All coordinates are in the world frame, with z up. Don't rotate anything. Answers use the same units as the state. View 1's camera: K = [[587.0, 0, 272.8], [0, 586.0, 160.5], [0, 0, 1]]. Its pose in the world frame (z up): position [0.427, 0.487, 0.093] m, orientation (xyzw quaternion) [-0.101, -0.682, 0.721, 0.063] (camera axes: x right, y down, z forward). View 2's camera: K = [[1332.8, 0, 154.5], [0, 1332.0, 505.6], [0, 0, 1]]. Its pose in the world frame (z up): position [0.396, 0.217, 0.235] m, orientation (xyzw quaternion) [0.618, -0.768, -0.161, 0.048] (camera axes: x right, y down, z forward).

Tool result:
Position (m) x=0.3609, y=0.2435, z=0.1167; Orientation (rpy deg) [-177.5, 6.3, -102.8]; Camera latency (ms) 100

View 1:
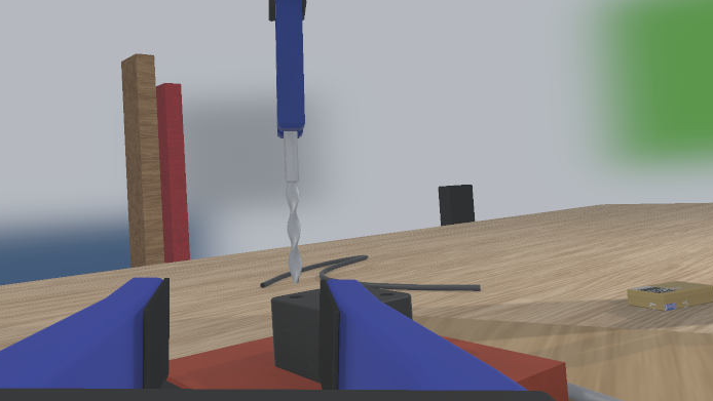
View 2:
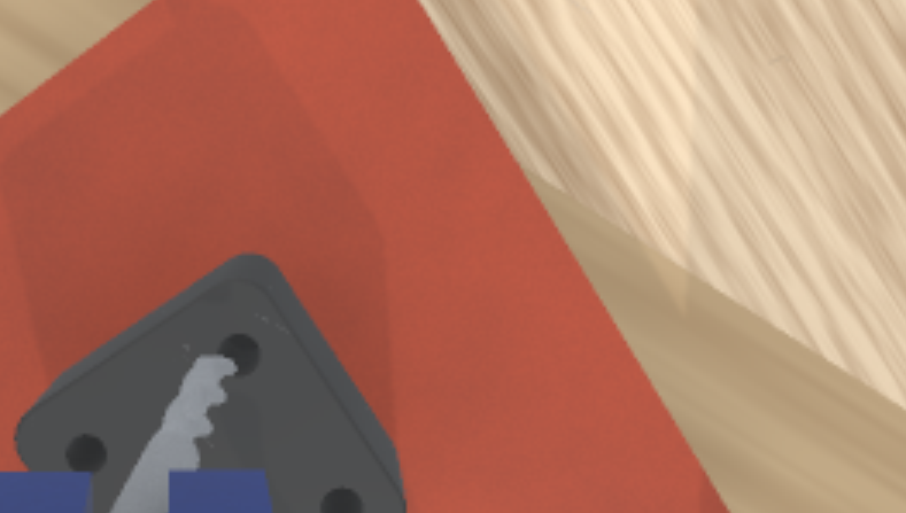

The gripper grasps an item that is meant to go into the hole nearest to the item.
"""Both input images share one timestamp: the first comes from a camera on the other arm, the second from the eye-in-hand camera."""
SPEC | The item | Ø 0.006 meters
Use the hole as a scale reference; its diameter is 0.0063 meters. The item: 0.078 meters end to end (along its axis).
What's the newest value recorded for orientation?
[-177.5, 6.3, -102.8]
